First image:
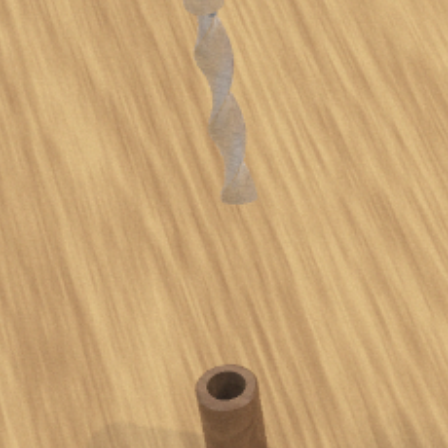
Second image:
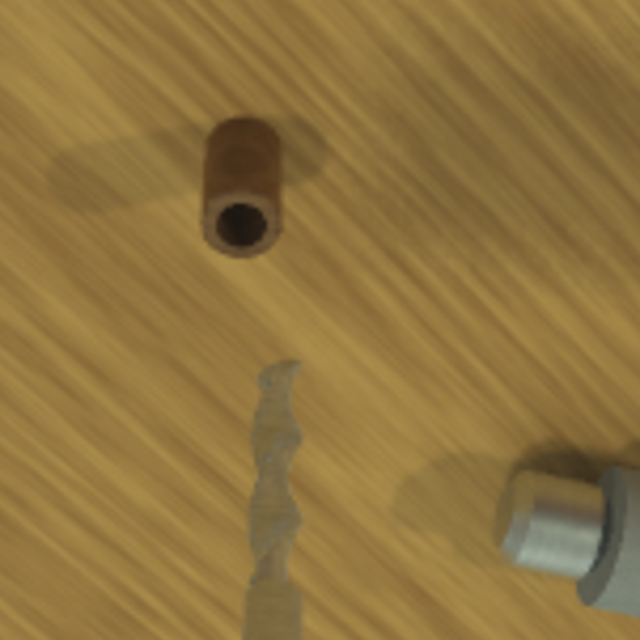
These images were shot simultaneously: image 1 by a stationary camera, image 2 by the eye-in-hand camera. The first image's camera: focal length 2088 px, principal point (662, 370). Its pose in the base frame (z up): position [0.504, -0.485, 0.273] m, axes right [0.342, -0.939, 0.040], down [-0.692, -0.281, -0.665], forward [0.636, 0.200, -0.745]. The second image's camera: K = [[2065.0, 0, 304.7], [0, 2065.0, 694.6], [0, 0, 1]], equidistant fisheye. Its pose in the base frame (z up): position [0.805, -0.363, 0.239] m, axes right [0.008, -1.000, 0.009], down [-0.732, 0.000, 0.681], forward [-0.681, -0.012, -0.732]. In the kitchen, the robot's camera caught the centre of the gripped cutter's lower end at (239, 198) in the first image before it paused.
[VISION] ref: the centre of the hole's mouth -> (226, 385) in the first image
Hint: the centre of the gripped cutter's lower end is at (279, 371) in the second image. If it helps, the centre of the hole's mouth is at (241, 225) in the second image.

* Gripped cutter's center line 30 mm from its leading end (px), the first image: (209, 33)
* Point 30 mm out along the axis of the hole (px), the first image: (202, 247)
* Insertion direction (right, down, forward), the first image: [-0.04, 0.67, 0.75]
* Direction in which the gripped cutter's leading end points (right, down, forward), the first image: [-0.02, 0.66, 0.75]
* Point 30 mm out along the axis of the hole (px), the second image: (236, 368)
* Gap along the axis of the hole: 37 mm
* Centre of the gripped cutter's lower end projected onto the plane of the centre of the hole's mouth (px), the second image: (279, 192)
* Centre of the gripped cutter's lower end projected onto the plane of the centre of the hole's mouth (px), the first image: (265, 373)
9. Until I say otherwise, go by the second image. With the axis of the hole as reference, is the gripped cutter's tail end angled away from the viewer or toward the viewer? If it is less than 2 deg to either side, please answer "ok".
ok
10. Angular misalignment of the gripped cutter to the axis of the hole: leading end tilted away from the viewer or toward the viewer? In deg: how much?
Toward, 1 deg
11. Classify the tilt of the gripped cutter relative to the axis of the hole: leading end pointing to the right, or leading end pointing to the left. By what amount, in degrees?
Right, 1 deg
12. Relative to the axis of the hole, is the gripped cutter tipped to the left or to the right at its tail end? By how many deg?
Left, 1 deg
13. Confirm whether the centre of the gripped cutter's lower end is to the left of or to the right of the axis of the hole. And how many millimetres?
Right, 4 mm
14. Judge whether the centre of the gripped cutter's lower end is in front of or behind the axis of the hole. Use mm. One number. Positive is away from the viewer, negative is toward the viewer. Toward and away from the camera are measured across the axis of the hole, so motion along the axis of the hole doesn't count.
-5
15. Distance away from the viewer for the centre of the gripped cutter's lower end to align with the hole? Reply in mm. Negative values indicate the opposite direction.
5
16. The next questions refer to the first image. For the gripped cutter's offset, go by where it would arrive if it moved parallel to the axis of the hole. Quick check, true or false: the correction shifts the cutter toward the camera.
True
